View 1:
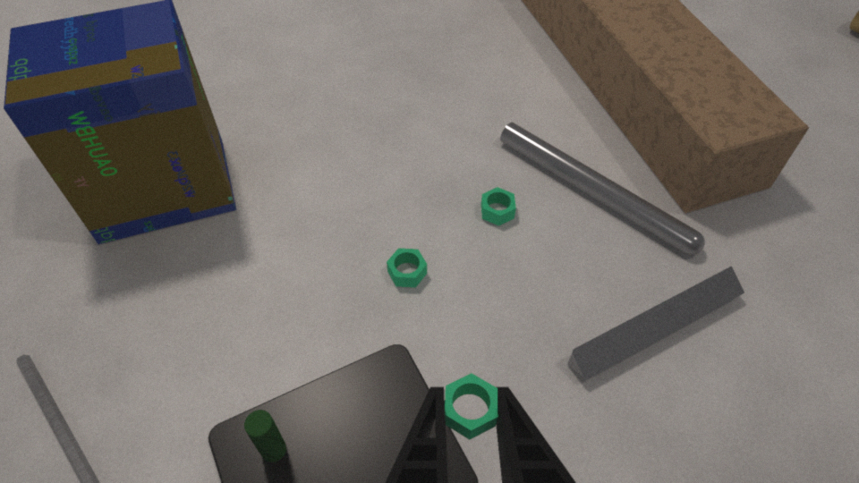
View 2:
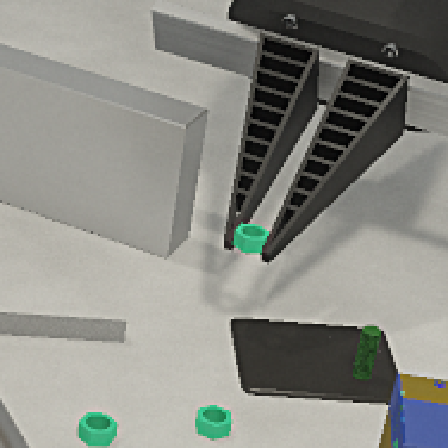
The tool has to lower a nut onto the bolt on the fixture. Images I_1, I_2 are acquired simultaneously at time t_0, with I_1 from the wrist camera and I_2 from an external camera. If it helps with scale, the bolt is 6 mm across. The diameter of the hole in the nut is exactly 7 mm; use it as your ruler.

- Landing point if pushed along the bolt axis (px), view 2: (243,282)
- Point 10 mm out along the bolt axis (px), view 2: (379,301)
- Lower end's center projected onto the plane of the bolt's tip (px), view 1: (466,435)
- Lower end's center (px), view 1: (469,411)
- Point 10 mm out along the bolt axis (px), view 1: (247,403)
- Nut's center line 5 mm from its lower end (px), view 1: (471,401)
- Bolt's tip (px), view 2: (372,329)
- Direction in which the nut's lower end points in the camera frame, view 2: [-0.15, 0.80, 0.58]
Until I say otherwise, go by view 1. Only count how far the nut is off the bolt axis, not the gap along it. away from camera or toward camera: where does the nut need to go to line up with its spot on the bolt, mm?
away from camera, 15 mm
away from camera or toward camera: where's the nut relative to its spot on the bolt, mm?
toward camera, 15 mm
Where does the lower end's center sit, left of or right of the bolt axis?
Right
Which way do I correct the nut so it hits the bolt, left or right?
left
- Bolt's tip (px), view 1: (258,422)
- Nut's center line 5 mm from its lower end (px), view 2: (252,231)
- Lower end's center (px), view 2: (250,246)
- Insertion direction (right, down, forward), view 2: [-0.15, 0.80, 0.58]
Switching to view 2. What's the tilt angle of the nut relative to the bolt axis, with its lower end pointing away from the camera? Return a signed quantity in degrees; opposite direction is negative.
0
